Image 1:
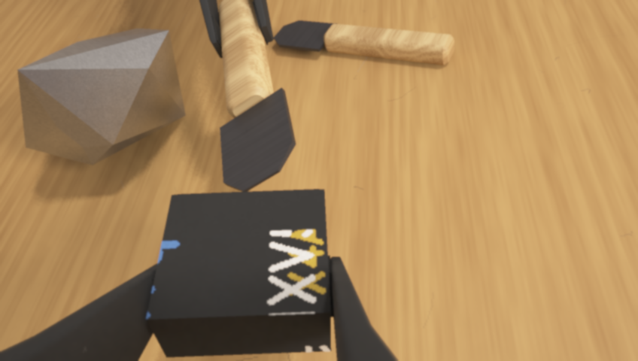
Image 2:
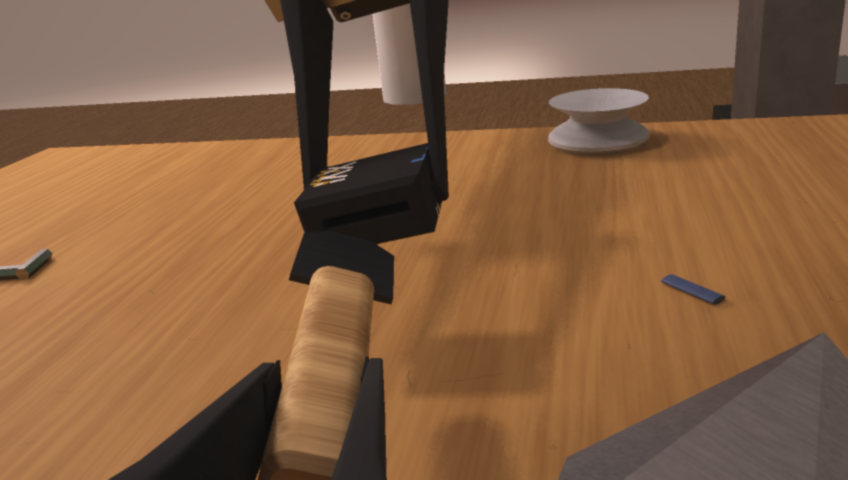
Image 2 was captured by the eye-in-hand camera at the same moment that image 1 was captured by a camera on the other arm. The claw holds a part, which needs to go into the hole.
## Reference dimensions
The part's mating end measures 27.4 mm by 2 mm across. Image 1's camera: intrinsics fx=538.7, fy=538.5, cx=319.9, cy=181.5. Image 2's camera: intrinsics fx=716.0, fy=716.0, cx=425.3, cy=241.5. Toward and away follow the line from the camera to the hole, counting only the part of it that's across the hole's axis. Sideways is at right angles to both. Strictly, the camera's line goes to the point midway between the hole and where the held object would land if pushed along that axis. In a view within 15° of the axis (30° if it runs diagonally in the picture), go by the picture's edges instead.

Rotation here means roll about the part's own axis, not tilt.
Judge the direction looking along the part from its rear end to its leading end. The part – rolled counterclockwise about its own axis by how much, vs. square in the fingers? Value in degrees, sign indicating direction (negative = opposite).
-18
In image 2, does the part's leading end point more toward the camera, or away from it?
away
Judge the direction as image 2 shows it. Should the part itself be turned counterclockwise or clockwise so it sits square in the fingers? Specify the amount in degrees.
counterclockwise, 18 degrees
